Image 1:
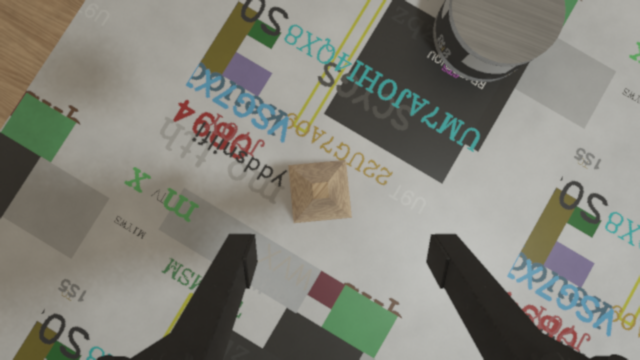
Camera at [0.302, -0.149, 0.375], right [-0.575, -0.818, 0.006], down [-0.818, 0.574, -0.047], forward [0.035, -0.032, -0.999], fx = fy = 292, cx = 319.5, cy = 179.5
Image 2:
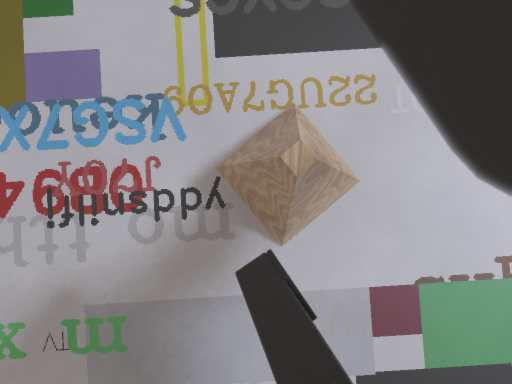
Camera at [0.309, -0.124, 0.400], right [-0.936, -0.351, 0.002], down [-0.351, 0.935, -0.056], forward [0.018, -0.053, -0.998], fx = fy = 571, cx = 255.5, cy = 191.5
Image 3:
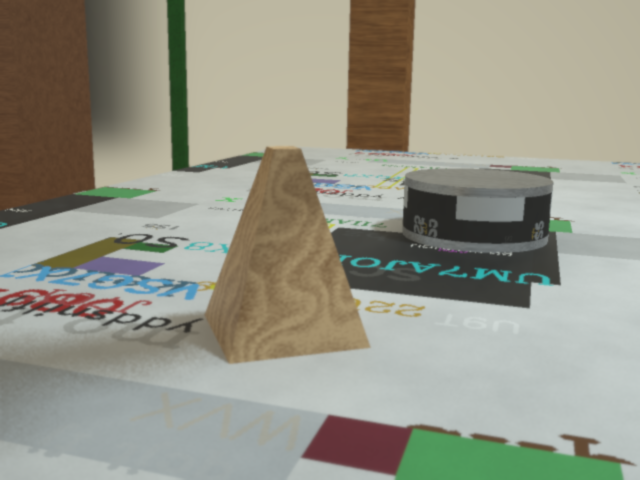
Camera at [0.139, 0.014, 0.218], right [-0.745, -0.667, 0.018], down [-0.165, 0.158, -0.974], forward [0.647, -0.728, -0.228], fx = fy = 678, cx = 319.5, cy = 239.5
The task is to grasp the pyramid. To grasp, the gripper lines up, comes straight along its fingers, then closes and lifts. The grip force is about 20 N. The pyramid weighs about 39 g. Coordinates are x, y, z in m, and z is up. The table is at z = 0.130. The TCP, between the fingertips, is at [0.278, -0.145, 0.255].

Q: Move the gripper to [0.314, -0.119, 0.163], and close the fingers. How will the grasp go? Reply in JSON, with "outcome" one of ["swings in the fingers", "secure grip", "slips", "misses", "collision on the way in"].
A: {"outcome": "collision on the way in"}
